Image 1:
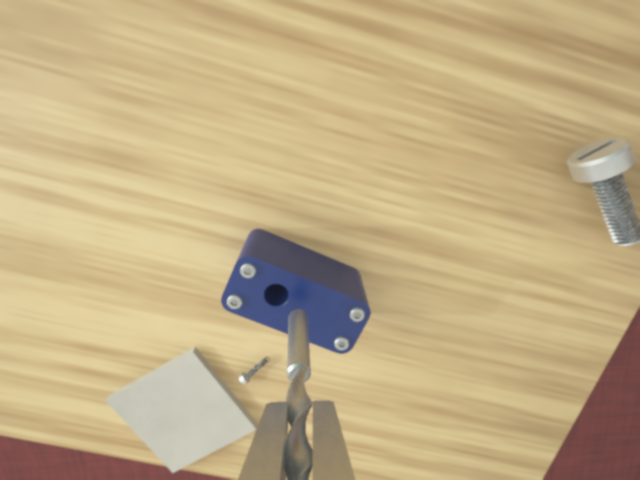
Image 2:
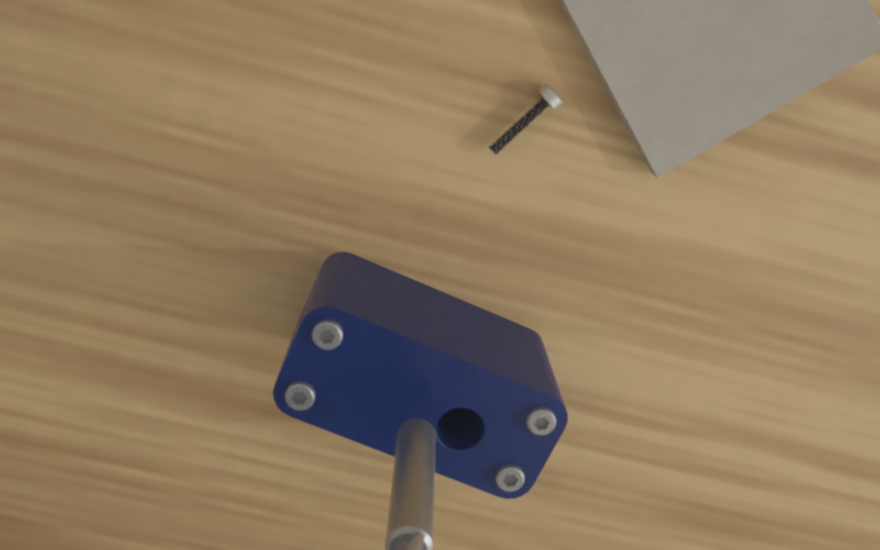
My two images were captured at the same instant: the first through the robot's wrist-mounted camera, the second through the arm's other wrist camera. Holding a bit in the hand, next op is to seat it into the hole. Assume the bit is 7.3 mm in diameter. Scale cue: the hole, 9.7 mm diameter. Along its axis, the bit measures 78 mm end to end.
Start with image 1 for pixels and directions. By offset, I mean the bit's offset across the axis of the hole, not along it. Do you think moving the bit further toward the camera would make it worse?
No

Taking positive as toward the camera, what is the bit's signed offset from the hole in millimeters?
-3.4 mm

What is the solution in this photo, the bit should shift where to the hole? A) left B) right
A

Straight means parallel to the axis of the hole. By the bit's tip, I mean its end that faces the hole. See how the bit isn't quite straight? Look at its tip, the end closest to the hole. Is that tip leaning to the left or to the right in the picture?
Left
